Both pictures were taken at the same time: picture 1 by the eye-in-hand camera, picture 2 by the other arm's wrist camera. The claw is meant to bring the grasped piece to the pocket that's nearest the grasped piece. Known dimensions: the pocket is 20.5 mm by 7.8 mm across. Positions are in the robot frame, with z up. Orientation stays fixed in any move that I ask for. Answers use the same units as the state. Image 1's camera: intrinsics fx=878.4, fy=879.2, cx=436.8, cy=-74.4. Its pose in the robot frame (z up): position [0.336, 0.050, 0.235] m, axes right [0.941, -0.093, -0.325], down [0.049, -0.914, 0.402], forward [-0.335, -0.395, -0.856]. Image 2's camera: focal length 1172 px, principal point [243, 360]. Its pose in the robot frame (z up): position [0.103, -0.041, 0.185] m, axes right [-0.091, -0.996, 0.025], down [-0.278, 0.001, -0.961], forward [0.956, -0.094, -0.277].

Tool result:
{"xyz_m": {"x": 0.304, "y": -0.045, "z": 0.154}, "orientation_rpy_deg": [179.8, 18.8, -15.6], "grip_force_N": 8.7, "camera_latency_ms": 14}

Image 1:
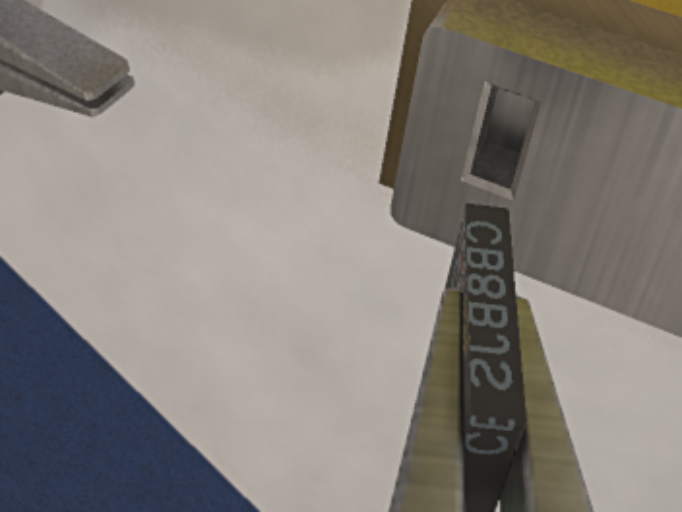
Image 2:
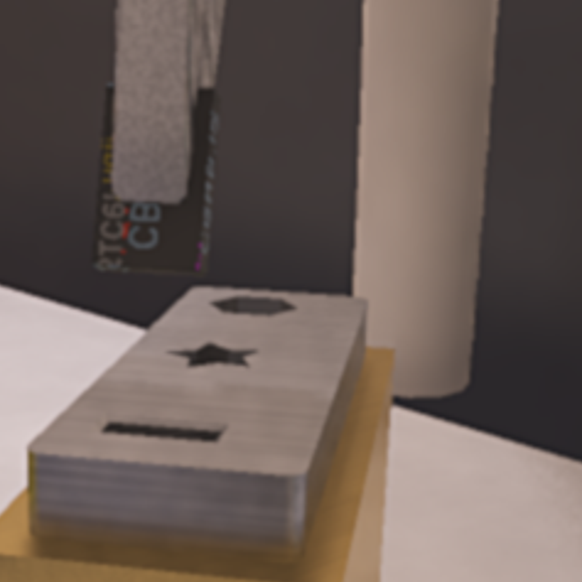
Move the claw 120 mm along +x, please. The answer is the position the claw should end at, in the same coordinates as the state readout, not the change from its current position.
{"x": 0.424, "y": -0.045, "z": 0.154}
